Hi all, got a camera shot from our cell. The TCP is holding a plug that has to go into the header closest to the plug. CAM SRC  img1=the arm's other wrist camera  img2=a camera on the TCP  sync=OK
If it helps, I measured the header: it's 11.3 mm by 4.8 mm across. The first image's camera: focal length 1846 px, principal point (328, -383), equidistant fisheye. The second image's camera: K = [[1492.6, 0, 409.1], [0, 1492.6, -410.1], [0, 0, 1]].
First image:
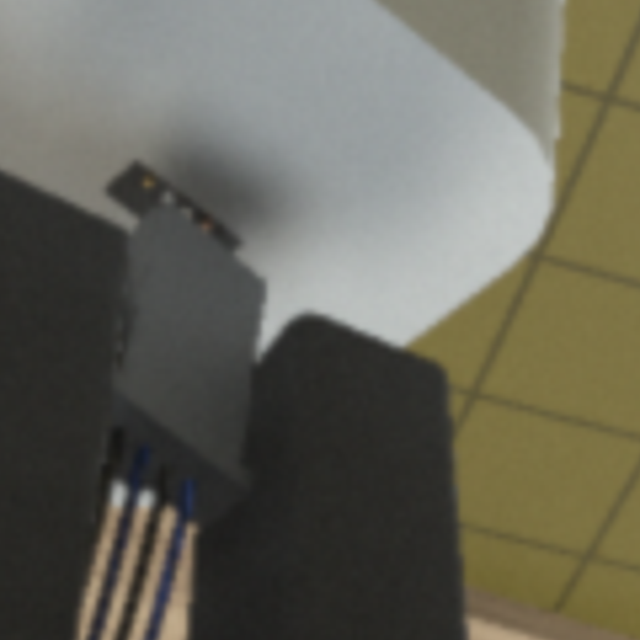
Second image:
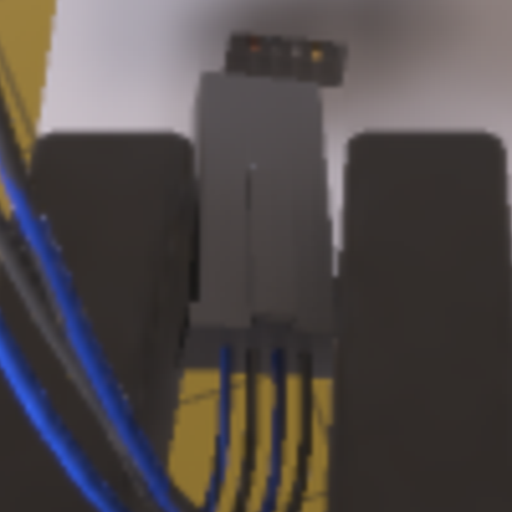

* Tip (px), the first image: (199, 256)
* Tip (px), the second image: (256, 93)
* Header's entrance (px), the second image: (286, 60)
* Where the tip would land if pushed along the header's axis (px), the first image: (208, 228)

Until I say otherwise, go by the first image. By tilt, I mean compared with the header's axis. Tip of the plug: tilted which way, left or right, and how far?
3° to the left

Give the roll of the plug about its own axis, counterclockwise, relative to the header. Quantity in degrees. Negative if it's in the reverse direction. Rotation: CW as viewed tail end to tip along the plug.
-2
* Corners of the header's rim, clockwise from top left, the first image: (100, 190), (136, 158), (246, 242), (208, 273)
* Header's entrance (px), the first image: (173, 216)

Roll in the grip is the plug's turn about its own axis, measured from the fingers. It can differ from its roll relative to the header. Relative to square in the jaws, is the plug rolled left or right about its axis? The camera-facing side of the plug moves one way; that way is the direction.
Right
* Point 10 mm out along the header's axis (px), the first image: (145, 296)

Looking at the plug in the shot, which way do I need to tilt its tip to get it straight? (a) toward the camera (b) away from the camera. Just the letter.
a

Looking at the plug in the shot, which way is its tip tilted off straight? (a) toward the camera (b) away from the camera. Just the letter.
b
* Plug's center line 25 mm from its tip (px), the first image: (158, 444)
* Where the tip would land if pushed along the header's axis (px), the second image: (255, 69)
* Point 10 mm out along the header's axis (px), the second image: (291, 126)

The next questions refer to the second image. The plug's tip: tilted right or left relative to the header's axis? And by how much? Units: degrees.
Right, 1°

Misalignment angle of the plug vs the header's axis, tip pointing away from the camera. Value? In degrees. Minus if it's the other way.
-10

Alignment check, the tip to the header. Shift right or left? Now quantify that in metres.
Right, 0.003 m
